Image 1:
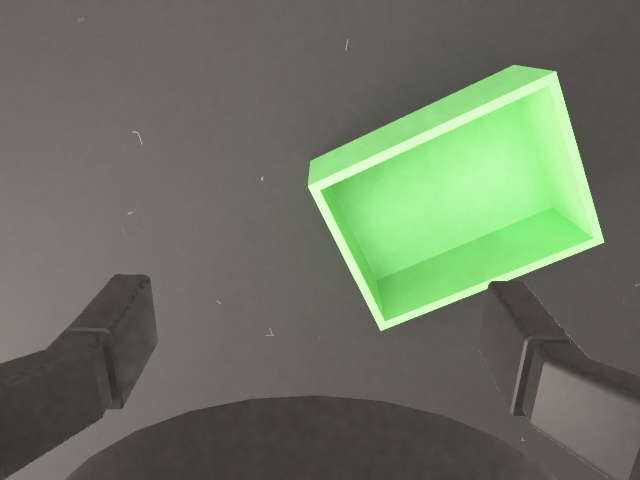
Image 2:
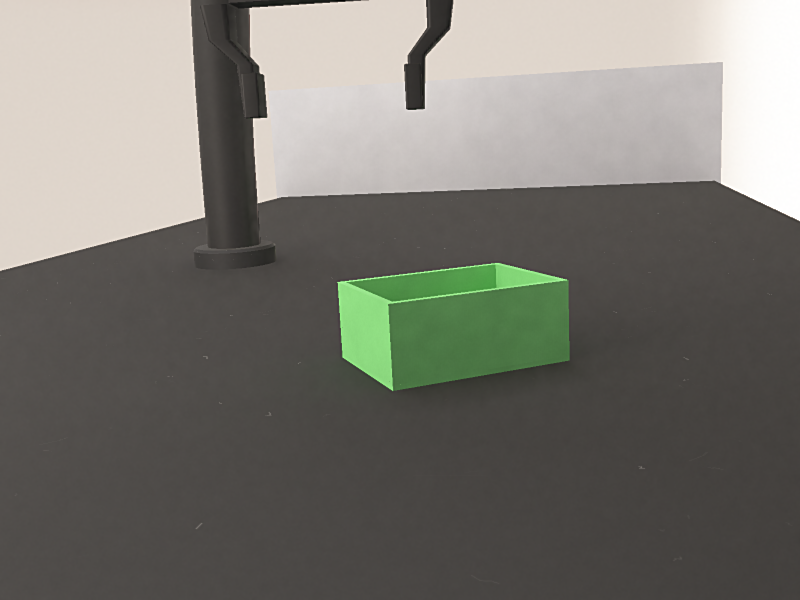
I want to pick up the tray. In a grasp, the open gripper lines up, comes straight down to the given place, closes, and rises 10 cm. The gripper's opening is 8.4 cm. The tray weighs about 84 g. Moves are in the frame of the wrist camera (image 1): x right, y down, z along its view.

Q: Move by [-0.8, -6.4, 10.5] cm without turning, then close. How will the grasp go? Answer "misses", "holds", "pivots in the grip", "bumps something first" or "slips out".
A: bumps something first

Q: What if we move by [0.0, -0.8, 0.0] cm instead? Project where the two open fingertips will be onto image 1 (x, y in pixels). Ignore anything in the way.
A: [155, 278] and [482, 283]

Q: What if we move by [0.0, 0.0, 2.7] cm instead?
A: [183, 298] and [454, 302]
